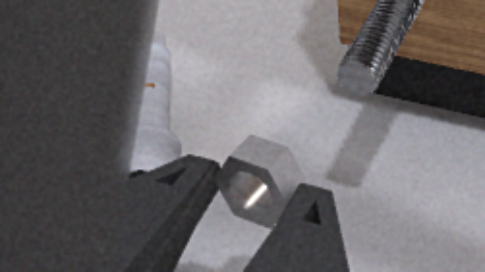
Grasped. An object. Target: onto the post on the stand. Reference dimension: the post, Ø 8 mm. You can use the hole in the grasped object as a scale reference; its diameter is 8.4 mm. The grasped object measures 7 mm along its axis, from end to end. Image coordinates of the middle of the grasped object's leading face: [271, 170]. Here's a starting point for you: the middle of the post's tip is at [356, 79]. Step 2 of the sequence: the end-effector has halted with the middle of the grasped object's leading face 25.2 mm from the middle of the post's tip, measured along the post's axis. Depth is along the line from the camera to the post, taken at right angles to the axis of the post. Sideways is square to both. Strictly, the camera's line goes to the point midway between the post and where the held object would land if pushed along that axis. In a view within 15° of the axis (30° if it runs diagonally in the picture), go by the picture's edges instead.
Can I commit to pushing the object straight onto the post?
Not yet. Tilt the object's back end 9 degrees right and 3 degrees to the far side, pivoting on its leading end. Move the object 5 mm right and 3 mm to the near side. Then push it straight on.
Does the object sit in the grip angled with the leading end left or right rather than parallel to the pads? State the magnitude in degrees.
Right, 7 degrees
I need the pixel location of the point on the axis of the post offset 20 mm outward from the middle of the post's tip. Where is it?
[312, 155]
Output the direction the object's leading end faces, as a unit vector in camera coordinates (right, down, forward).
[0.51, -0.64, 0.58]
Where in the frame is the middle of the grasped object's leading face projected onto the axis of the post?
[300, 176]
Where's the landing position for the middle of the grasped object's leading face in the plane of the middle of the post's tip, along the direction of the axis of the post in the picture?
[328, 74]
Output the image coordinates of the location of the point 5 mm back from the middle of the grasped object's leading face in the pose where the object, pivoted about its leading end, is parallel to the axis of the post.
[259, 190]
